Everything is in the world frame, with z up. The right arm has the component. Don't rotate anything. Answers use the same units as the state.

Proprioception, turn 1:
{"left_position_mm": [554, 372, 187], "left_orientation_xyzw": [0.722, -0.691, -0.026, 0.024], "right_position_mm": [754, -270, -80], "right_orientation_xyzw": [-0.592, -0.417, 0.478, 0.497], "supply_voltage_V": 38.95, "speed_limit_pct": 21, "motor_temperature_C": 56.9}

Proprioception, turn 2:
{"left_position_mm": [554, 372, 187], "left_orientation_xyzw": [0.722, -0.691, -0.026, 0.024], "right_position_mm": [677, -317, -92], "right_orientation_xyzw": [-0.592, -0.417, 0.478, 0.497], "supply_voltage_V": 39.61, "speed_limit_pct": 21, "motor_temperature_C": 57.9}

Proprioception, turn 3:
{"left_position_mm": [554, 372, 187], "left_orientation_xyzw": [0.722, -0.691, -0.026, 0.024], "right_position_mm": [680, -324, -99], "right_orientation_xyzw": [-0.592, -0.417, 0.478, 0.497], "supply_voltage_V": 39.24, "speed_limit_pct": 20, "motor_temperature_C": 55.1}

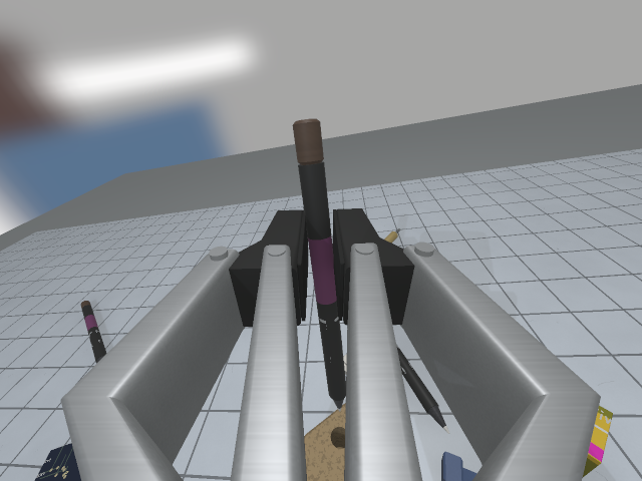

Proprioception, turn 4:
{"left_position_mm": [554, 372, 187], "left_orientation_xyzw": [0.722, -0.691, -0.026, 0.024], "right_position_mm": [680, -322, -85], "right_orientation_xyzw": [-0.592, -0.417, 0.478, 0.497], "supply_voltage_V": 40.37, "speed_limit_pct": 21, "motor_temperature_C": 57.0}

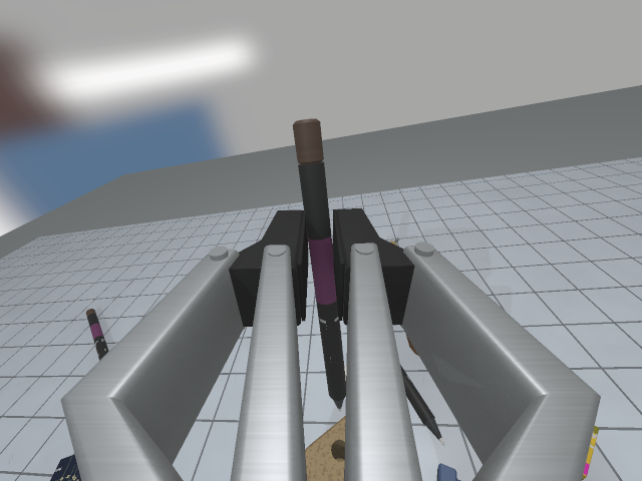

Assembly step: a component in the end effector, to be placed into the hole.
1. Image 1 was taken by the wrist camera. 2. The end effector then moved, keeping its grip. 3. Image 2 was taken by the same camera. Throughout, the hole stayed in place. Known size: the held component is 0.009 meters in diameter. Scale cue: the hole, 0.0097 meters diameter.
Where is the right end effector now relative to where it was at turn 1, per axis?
[-74, -52, -5]
